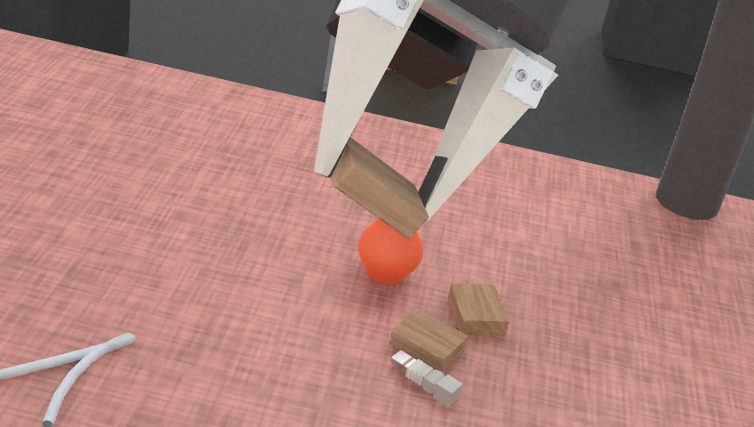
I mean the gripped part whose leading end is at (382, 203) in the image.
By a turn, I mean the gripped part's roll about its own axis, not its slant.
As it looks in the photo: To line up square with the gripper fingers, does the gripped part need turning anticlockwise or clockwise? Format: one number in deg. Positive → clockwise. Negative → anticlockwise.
-8
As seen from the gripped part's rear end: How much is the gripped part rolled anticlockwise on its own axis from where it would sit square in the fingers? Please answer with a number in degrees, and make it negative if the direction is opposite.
8
